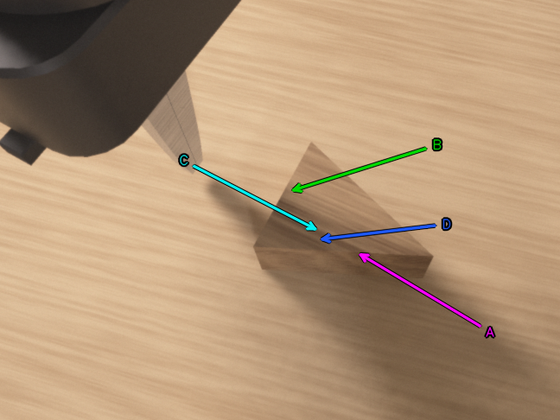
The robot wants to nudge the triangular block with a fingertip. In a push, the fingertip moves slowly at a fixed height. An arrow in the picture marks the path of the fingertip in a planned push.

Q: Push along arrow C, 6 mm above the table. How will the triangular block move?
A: It slides along with almost no turn.
